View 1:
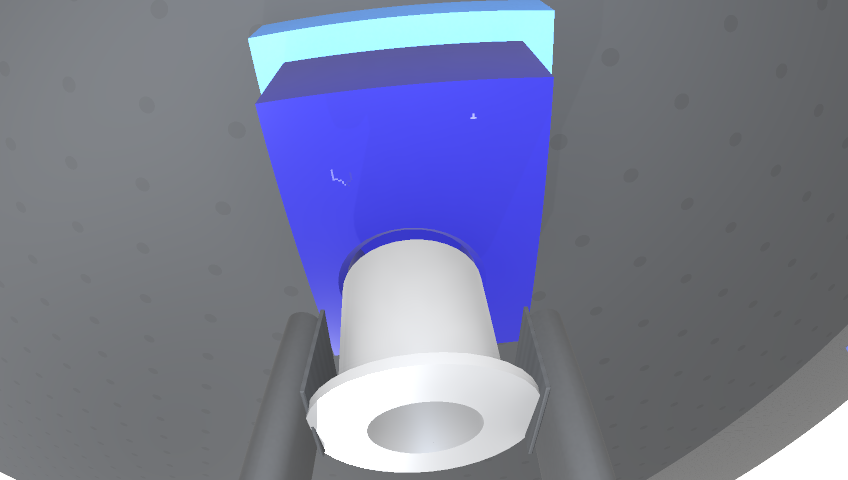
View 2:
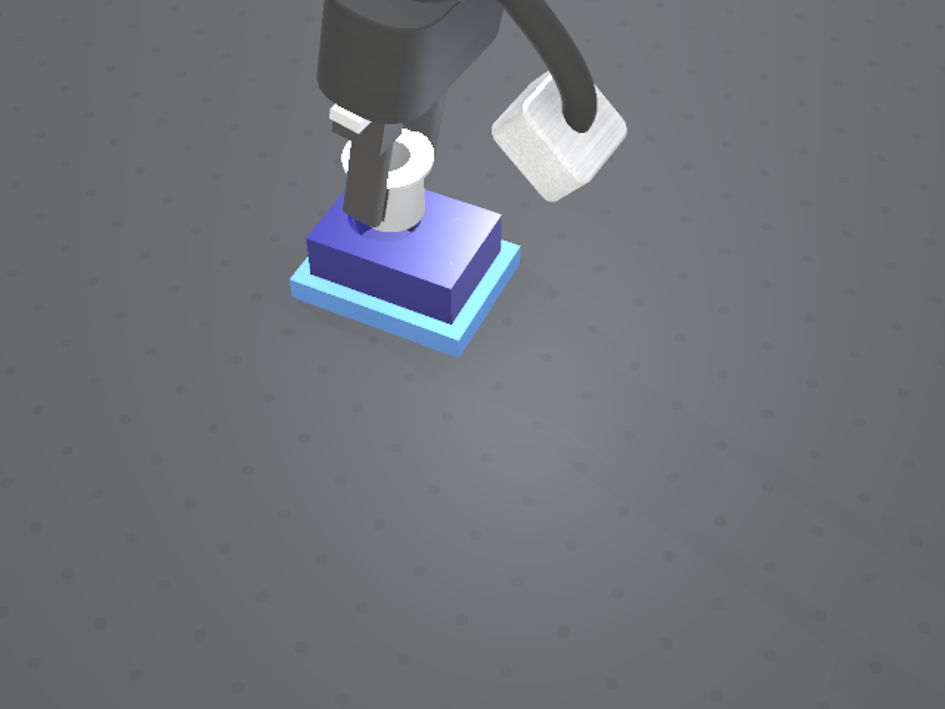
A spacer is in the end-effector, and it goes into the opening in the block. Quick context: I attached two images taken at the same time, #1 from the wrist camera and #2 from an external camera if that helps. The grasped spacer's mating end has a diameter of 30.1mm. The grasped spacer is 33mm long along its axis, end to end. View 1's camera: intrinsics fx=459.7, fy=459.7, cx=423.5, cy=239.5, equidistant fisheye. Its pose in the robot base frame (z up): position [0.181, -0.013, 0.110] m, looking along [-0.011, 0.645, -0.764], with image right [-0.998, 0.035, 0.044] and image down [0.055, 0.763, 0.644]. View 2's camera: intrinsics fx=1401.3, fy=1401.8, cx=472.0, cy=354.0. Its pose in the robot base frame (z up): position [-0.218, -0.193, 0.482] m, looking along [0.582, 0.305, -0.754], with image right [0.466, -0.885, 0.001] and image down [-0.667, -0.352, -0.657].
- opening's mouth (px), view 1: [412, 285]
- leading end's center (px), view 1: [412, 293]
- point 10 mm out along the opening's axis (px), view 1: [413, 318]
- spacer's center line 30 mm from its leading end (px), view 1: [424, 416]
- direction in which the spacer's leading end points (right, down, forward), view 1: [-0.08, -0.64, 0.76]
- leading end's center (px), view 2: [392, 208]
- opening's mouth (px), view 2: [385, 215]
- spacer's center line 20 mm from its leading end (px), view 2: [389, 176]
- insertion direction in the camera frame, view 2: [0.00, 0.66, 0.75]
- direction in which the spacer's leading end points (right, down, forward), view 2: [0.02, 0.63, 0.78]
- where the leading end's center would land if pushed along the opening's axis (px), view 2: [393, 218]
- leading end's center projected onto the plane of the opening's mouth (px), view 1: [411, 272]
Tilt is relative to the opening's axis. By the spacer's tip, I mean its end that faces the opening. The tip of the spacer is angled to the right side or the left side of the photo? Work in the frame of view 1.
It is angled to the left side.
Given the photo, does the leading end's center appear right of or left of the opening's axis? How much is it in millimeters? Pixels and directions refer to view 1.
0.0 mm
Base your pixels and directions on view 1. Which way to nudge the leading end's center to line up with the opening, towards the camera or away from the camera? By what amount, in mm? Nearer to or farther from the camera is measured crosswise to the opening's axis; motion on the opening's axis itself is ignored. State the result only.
away, 4.3 mm
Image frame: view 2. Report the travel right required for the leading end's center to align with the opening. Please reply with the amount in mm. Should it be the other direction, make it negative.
-3.6
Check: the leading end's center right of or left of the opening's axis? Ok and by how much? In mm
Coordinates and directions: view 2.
right, 3.6 mm
